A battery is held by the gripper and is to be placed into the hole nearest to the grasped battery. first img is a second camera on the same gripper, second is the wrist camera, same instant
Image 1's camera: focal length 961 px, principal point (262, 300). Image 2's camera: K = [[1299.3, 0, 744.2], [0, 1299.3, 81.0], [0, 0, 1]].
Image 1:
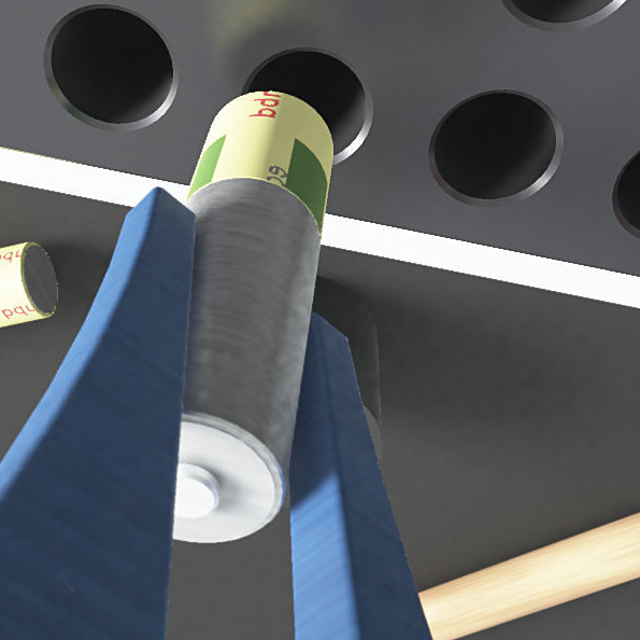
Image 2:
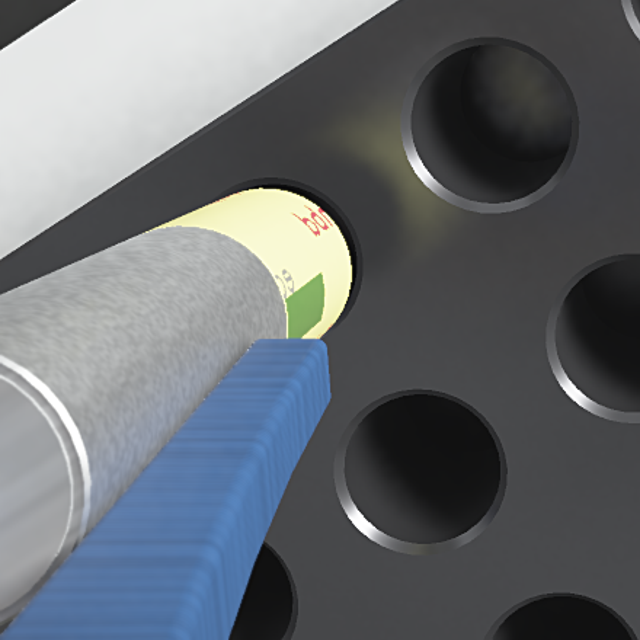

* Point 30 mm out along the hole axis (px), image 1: (296, 251)
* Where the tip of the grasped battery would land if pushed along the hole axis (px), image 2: (306, 242)
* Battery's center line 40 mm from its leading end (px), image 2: (35, 424)
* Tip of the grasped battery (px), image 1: (270, 147)
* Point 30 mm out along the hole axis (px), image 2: (126, 372)
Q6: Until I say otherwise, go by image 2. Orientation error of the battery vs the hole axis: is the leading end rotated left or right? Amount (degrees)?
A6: Left, 2°
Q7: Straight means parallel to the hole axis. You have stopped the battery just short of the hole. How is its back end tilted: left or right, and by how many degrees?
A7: Right, 2°
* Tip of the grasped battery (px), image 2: (267, 271)
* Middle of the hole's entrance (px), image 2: (274, 264)
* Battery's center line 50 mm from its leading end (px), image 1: (187, 484)
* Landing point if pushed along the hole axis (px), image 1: (275, 105)
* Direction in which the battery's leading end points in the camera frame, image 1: [0.13, -0.61, 0.78]
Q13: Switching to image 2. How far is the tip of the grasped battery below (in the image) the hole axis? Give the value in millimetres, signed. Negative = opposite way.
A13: -2
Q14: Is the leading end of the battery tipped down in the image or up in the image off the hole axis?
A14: Down
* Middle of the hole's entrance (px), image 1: (305, 111)
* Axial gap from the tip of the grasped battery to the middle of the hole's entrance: 11 mm
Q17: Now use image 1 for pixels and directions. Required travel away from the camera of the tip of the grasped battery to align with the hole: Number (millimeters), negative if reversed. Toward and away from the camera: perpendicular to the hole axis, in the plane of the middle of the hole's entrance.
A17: 0
